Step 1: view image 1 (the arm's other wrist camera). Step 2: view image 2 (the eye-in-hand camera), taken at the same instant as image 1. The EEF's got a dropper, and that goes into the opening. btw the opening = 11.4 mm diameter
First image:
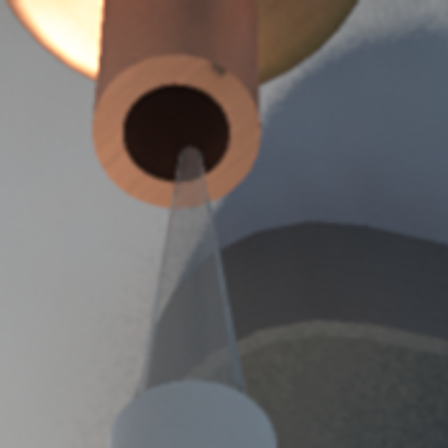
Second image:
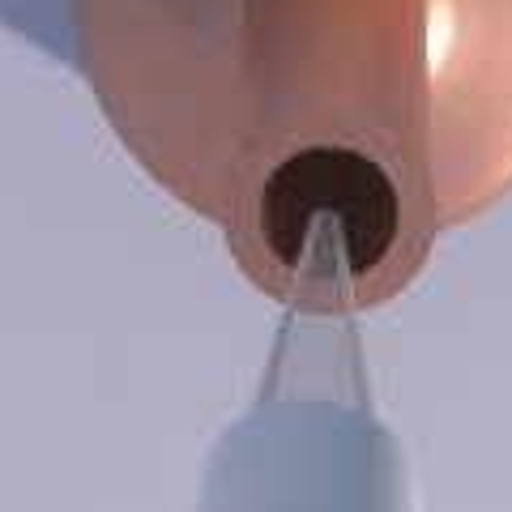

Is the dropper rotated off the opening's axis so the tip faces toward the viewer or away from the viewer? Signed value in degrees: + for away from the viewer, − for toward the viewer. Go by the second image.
1
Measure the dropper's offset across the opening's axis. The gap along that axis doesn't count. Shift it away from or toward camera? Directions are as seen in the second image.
Away
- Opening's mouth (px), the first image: (176, 134)
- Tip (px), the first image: (190, 157)
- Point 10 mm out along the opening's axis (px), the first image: (175, 186)
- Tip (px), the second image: (325, 221)
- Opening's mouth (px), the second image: (329, 214)
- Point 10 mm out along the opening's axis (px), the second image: (328, 264)
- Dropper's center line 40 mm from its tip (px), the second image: (312, 448)
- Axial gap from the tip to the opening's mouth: 5.3 mm
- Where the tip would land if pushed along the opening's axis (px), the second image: (326, 195)
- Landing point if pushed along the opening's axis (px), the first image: (190, 129)
